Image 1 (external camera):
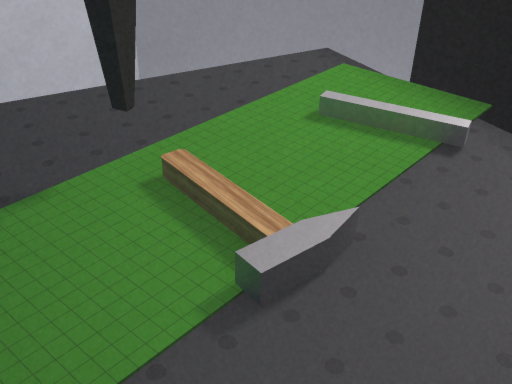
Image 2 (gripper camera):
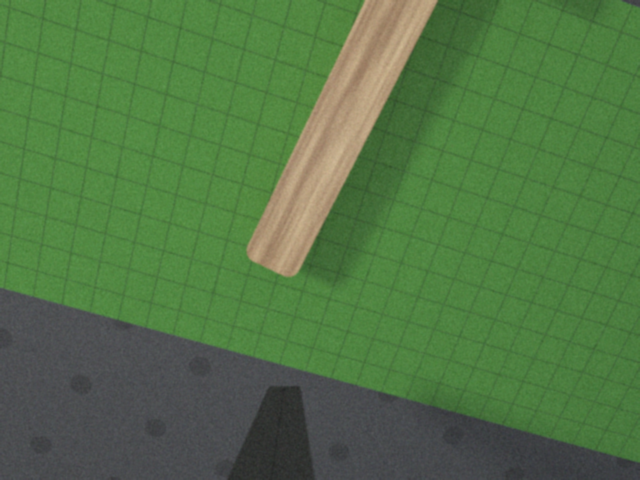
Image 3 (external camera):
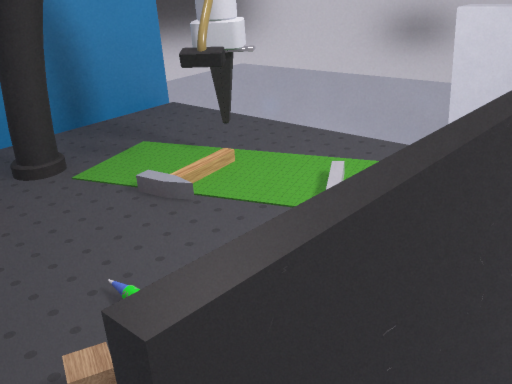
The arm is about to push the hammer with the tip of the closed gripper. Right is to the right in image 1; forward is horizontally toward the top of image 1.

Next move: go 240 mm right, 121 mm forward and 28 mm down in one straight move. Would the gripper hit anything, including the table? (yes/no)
no
